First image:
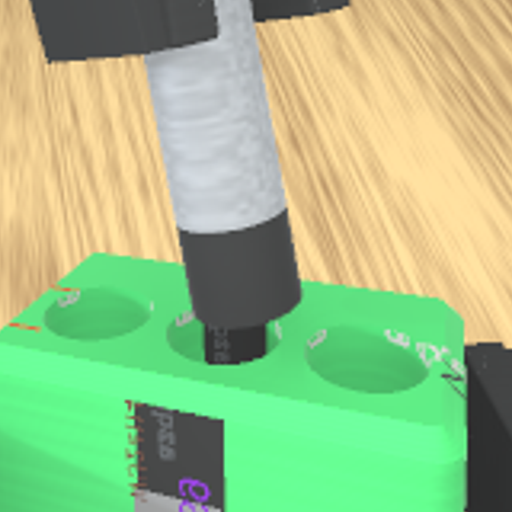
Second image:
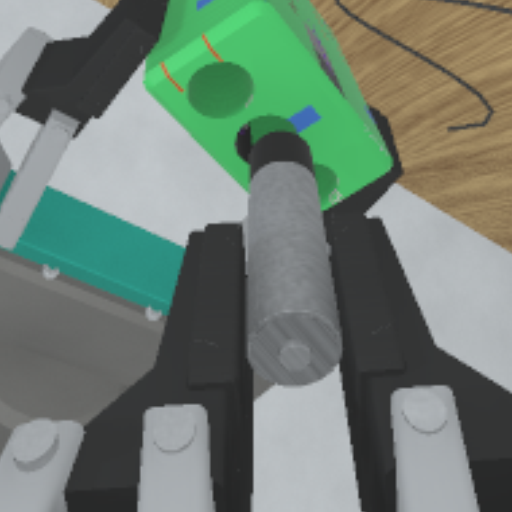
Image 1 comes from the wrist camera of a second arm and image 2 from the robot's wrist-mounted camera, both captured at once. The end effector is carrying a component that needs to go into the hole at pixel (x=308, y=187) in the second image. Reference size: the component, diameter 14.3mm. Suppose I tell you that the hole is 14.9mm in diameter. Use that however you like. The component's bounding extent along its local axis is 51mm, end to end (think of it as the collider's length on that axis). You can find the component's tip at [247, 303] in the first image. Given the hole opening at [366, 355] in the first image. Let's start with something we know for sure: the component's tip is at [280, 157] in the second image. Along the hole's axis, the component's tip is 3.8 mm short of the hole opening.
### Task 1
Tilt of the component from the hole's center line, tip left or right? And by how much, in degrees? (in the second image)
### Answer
4 degrees right
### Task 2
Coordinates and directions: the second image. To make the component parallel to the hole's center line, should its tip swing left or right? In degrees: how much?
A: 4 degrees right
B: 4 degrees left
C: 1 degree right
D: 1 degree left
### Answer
B
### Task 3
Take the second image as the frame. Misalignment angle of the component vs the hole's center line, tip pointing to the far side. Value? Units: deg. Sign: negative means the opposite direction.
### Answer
9
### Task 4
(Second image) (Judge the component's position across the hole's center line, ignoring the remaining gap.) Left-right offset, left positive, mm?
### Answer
5 mm
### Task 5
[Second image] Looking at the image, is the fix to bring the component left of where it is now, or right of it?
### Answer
The fix is to bring it right.
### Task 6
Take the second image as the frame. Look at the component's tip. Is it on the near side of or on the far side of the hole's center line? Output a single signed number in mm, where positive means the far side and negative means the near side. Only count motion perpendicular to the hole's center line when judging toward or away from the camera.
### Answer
-14
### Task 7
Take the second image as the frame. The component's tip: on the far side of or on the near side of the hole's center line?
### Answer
near side
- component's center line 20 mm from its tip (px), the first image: [219, 152]
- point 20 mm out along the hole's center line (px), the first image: [368, 196]
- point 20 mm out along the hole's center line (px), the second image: [326, 255]
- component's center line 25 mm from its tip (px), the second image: [286, 233]
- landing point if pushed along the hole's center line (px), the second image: [278, 146]
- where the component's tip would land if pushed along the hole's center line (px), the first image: [248, 331]
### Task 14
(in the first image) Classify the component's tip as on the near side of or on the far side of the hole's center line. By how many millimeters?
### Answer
4 mm to the far side
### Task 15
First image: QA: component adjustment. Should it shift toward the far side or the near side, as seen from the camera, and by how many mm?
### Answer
Near side, 4 mm
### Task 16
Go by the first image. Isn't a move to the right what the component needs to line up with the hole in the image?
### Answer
Yes
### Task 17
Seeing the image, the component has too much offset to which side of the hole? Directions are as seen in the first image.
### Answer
The left
